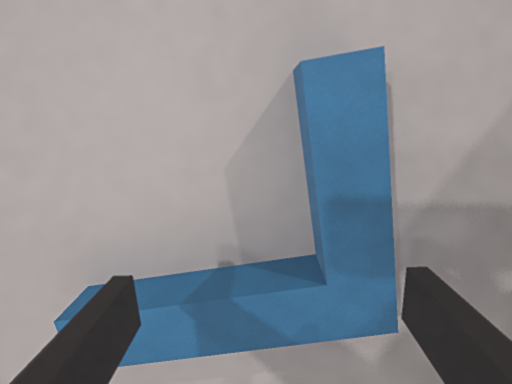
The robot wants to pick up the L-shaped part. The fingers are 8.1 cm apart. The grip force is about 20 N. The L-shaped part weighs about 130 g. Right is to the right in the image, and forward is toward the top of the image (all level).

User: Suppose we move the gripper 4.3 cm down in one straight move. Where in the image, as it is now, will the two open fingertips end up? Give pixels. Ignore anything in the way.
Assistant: (175, 241) and (359, 235)

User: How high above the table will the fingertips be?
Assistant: 0.6 cm

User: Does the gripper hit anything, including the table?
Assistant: Yes
